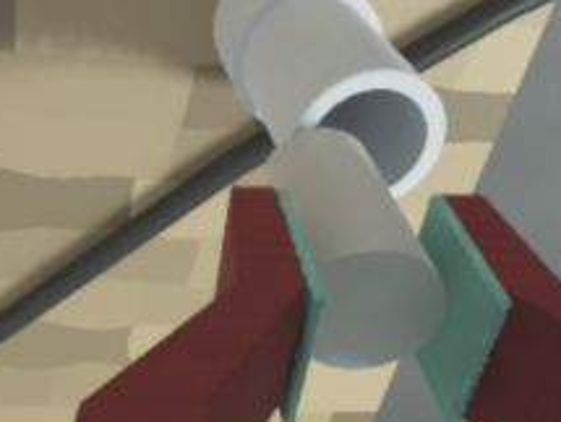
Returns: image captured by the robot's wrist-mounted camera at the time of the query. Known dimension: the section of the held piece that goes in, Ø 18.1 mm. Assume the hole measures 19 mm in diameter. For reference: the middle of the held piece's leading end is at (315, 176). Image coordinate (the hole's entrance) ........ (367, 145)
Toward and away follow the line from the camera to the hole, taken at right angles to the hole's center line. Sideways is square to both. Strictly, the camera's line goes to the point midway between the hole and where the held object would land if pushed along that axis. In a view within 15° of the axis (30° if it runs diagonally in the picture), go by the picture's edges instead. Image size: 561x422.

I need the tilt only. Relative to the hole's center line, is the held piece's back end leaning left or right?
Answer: Left

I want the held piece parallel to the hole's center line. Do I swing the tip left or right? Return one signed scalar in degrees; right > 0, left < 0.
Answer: -4
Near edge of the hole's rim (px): (340, 100)
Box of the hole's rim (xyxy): [306, 88, 427, 197]
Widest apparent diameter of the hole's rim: 128 px
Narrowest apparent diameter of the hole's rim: 100 px
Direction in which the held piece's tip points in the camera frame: [-0.02, -0.59, 0.81]
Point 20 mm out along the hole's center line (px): (417, 217)

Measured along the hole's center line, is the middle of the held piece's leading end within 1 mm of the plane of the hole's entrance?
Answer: Yes
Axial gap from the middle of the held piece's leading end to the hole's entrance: 0.9 mm
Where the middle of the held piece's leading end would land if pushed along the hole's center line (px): (314, 173)
